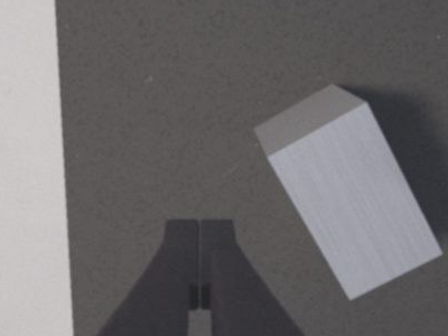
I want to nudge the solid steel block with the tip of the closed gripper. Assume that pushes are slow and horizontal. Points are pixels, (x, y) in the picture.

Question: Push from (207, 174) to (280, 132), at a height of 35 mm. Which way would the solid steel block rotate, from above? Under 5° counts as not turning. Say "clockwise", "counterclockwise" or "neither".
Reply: clockwise
